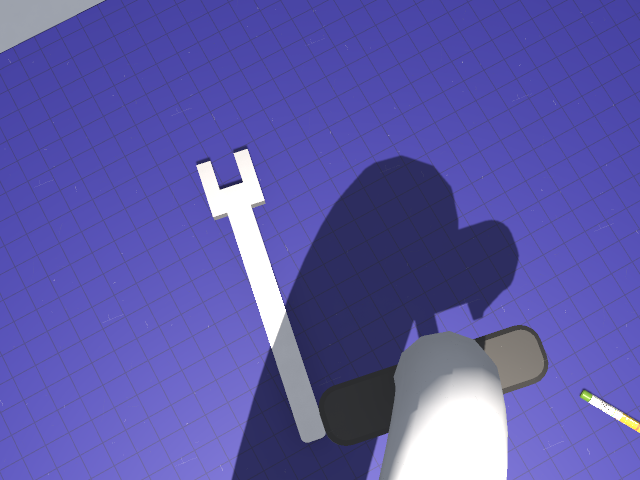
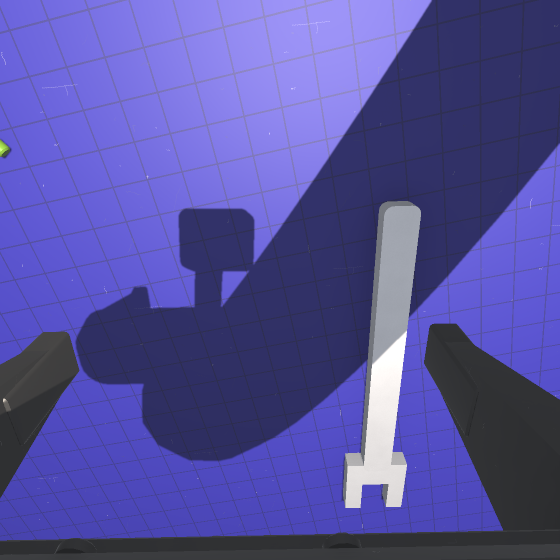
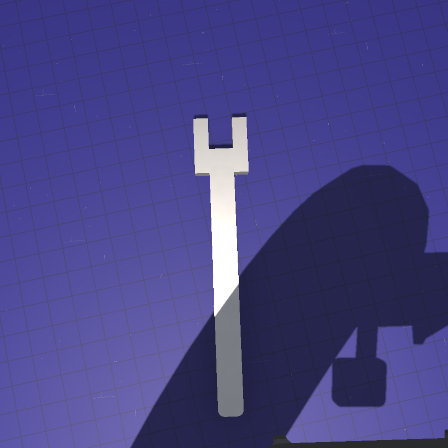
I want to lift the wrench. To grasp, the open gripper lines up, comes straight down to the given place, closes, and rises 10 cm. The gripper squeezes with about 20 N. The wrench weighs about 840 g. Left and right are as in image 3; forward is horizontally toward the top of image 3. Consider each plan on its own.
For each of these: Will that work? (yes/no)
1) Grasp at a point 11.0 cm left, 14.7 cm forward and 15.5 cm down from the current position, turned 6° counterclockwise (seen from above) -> yes
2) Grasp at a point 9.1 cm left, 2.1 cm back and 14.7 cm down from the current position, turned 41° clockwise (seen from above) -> no
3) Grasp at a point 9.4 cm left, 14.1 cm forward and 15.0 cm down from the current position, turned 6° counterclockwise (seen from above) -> yes
